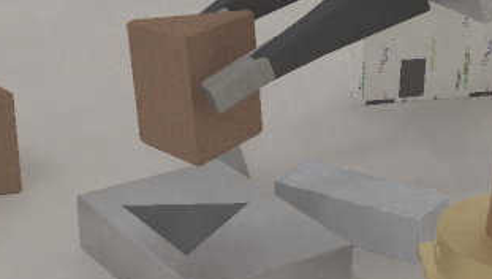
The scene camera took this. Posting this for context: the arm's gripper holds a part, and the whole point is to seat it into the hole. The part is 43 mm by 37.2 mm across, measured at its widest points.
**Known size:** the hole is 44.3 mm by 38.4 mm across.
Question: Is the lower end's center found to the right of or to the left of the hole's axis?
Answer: Right
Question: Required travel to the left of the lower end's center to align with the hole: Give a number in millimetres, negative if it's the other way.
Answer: 5.6
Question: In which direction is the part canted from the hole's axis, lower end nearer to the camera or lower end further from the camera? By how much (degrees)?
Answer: 7° nearer
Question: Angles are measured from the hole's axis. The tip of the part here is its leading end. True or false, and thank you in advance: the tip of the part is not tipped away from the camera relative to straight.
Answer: True
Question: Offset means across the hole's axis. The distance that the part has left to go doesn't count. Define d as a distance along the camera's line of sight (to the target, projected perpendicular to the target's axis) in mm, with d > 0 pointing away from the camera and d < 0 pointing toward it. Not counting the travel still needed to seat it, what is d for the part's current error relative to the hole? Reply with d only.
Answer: 11.7
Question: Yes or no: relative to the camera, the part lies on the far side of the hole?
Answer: Yes
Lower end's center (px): [200, 148]
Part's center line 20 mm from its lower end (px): [195, 90]
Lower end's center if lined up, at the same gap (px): [184, 162]
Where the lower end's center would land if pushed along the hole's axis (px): [201, 205]
